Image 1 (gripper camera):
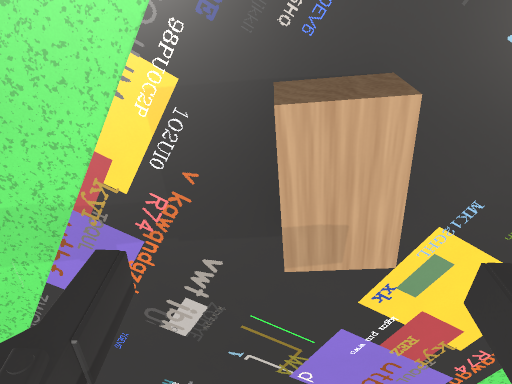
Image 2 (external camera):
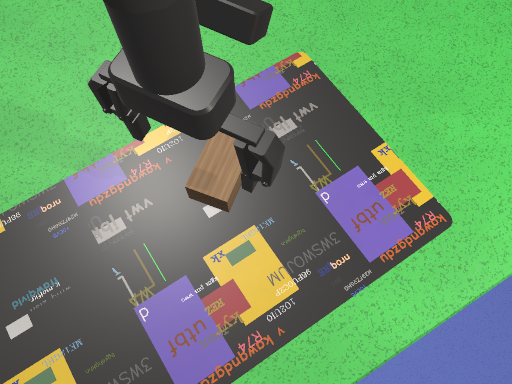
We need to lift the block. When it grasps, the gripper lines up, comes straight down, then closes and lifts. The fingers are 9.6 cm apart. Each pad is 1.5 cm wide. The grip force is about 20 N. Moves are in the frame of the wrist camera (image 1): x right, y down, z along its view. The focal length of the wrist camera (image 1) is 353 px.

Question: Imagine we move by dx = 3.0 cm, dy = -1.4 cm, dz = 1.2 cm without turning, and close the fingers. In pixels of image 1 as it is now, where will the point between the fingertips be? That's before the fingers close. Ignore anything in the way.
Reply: (388, 223)

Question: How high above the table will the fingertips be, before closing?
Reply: 3.0 cm

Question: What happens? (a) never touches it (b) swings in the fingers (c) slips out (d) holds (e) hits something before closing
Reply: a

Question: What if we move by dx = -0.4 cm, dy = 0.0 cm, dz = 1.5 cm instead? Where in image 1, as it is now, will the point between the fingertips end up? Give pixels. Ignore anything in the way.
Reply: (281, 266)

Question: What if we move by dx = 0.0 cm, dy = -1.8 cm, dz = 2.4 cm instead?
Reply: (290, 210)
